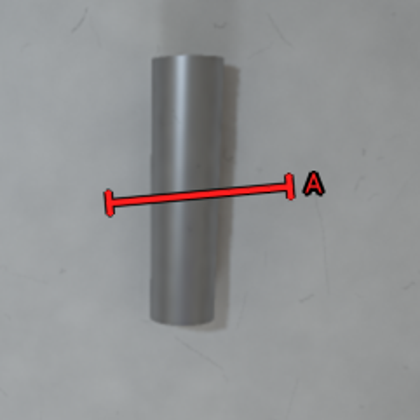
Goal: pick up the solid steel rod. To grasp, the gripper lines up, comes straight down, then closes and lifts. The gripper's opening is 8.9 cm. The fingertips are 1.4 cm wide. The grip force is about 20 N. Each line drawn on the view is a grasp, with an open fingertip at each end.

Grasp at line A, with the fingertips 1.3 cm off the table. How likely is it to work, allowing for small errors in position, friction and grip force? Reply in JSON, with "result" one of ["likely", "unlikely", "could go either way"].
{"result": "likely"}
